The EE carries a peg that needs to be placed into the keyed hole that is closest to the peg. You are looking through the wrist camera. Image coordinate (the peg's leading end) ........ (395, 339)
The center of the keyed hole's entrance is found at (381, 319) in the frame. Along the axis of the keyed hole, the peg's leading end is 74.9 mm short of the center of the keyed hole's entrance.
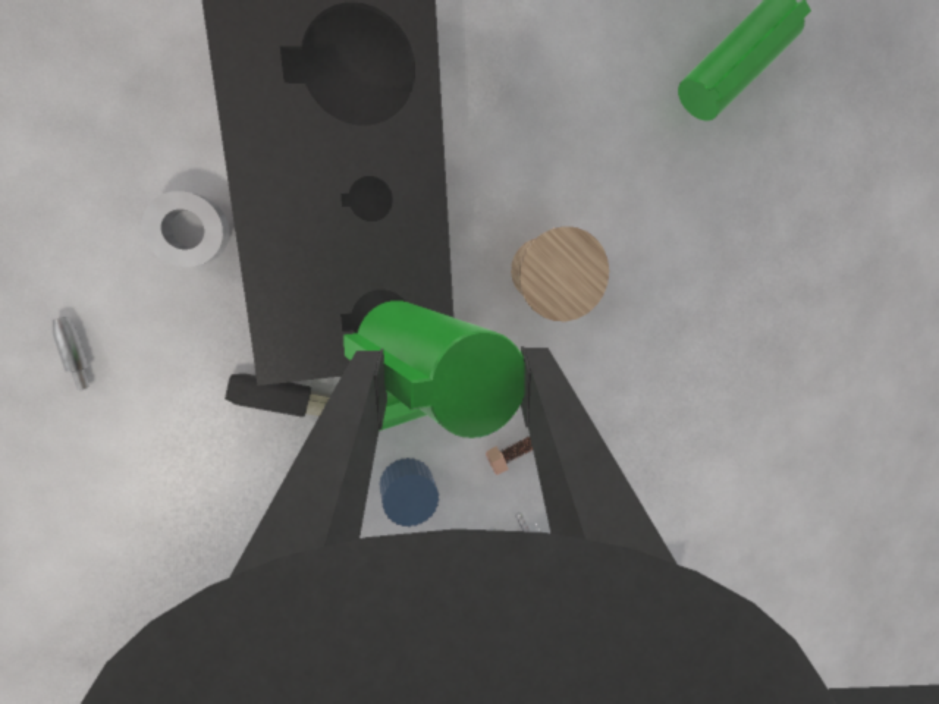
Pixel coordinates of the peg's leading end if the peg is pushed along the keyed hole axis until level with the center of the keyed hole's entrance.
(380, 309)
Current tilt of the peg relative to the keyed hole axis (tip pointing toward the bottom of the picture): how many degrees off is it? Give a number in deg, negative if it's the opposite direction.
0.6
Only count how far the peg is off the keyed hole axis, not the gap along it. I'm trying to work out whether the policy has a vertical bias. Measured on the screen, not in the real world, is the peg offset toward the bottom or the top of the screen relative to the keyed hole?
Top
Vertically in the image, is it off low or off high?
High
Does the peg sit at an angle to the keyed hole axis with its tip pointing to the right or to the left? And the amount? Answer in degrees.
Left, 12.9°
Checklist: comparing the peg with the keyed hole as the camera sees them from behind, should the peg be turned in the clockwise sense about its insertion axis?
No
